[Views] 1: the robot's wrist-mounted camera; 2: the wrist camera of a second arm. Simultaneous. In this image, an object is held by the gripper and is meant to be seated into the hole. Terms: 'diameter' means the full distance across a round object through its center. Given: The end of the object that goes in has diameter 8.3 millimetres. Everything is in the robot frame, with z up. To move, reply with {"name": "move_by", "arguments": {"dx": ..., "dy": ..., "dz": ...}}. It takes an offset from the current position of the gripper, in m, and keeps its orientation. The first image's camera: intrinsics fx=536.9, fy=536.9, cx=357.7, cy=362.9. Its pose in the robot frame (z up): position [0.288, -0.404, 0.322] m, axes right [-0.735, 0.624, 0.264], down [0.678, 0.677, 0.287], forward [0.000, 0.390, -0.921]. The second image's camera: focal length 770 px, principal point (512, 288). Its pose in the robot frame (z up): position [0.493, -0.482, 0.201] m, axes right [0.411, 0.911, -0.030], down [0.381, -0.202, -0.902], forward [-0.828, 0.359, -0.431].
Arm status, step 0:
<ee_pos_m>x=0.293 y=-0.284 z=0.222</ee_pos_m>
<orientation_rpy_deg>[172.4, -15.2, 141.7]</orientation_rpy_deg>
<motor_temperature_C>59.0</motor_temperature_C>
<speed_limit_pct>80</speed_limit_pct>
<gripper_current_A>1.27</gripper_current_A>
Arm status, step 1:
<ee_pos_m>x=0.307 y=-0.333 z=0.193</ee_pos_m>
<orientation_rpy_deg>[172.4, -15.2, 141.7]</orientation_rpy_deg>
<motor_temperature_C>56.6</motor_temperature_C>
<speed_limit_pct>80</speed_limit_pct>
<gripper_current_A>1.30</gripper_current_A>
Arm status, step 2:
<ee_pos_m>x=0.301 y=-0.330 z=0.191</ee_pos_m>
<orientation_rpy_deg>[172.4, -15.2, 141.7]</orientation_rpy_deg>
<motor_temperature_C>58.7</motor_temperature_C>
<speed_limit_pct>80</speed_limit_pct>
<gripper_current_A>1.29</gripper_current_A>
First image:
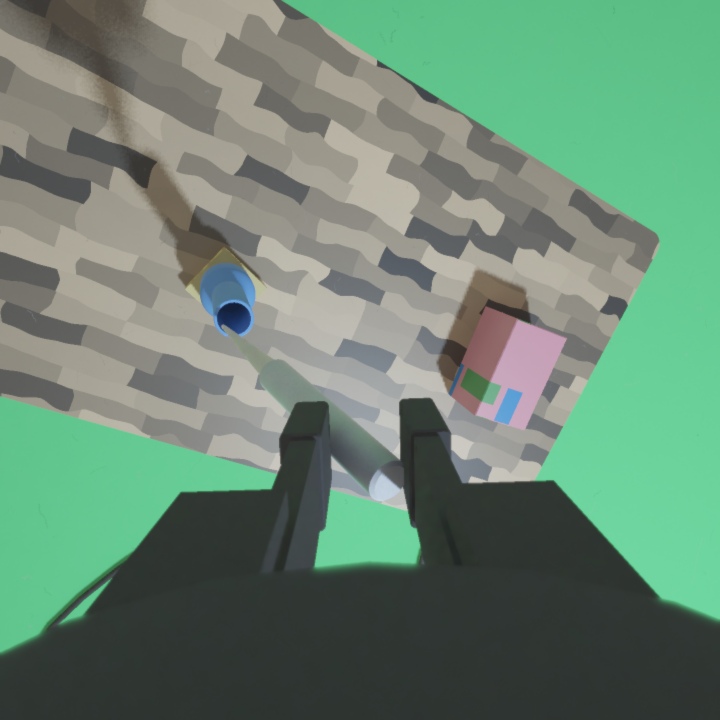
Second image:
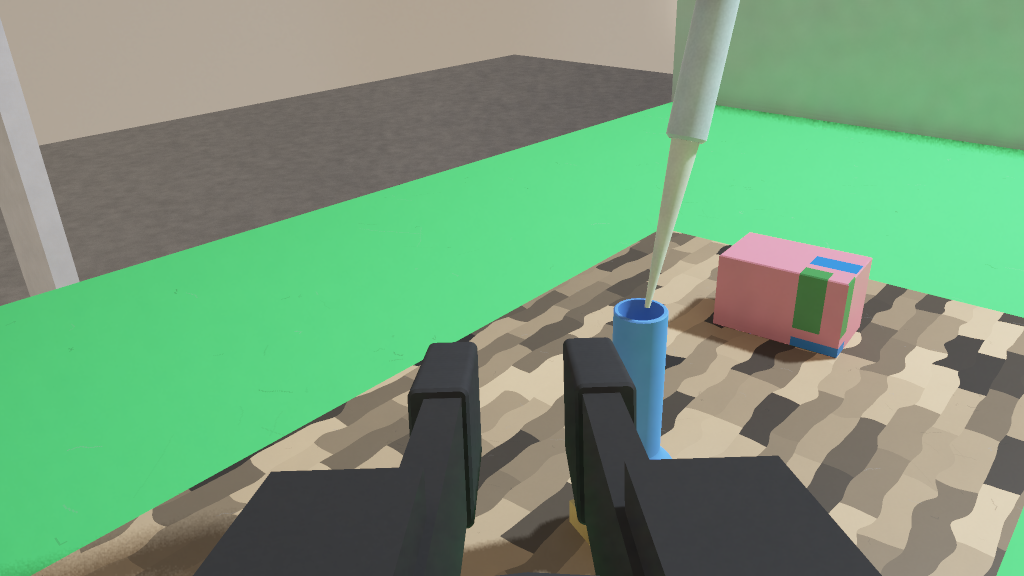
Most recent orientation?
[172.4, -15.2, 141.7]

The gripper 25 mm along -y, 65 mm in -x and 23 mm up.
{"name": "move_by", "arguments": {"dx": -0.065, "dy": -0.025, "dz": 0.023}}

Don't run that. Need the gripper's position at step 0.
x=0.293 y=-0.284 z=0.222

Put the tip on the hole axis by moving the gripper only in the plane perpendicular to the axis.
{"name": "move_by", "arguments": {"dx": -0.005, "dy": 0.001, "dz": 0.000}}
